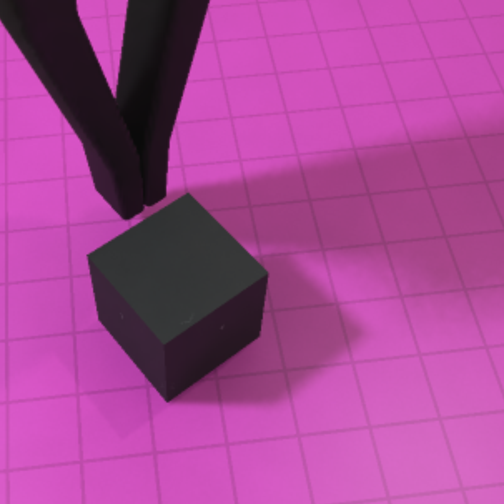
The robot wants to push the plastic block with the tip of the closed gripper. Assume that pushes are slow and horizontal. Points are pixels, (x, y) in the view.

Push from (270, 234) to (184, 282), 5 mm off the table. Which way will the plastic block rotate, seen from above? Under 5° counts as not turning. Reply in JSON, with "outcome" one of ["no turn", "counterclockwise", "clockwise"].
{"outcome": "counterclockwise"}
